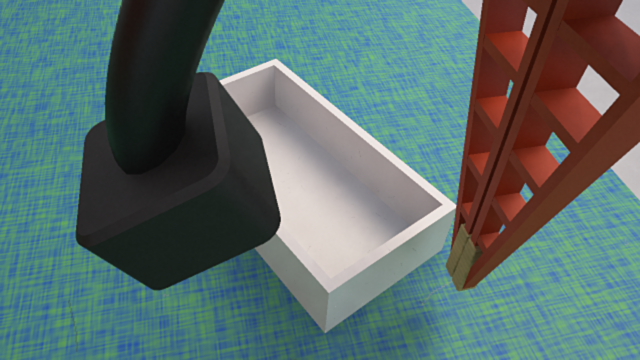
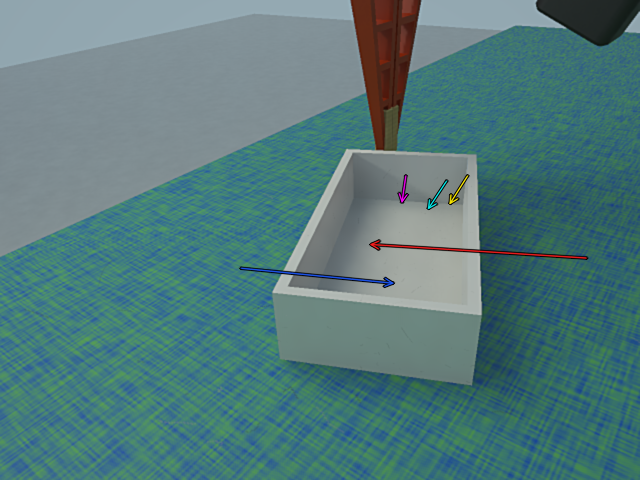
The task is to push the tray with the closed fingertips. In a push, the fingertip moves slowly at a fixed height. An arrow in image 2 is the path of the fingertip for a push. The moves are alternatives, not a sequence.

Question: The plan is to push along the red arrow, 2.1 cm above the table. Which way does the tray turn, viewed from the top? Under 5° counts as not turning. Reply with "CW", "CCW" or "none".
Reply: CW

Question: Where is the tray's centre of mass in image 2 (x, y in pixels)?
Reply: [394, 248]

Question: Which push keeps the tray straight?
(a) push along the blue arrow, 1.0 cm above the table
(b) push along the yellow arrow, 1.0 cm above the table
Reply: (b)
